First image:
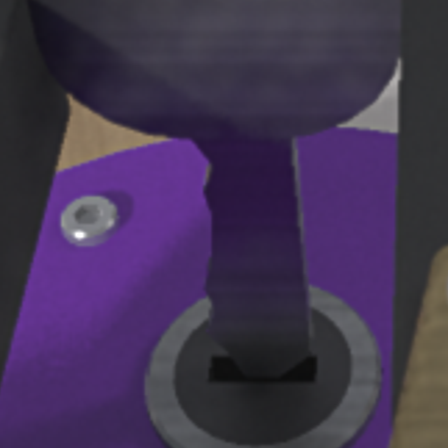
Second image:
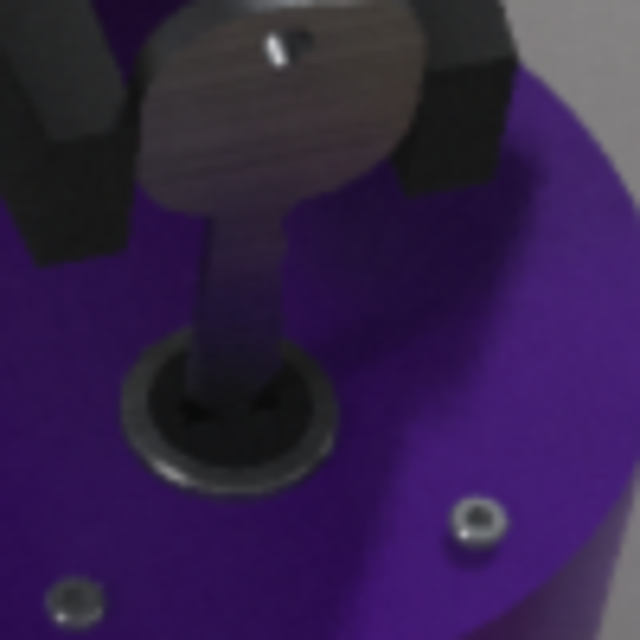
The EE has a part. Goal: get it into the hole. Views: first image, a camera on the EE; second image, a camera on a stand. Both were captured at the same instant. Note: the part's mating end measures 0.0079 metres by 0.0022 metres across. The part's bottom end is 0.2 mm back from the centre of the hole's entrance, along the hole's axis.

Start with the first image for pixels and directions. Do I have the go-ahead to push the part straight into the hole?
Yes. It's lined up and straight, so push it straight in.
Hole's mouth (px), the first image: (263, 369)
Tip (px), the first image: (263, 366)
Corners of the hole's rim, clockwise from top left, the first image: (211, 355), (317, 355), (316, 383), (207, 383)
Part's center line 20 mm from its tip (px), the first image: (241, 192)
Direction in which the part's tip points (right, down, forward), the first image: [0.01, 0.77, 0.64]
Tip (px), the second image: (230, 404)
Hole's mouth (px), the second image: (230, 404)
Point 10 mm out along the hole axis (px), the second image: (240, 328)
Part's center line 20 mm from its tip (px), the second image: (252, 248)
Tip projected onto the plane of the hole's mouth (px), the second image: (230, 405)
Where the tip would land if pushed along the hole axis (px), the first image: (263, 367)
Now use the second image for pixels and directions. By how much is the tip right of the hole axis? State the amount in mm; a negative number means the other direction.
0
